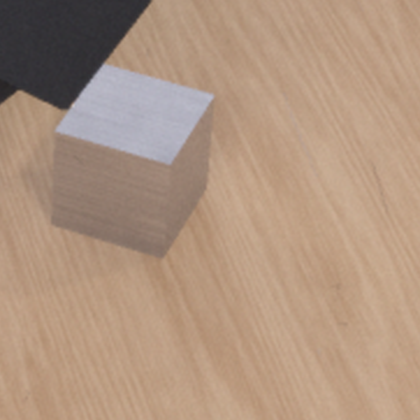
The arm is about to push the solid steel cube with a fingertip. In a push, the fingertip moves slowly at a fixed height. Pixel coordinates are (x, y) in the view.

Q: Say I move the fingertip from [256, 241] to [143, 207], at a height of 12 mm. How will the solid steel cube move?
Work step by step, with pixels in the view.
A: In the view, it goes mostly left.
The center of mass is at [132, 160]. Projected to the push's height, it's at [131, 180].
The push's line passes below the center of mass.
Pushing left, below the center of mass, turns it clockwise.
Answer: It slides, and turns clockwise by about 20° (seen from above).
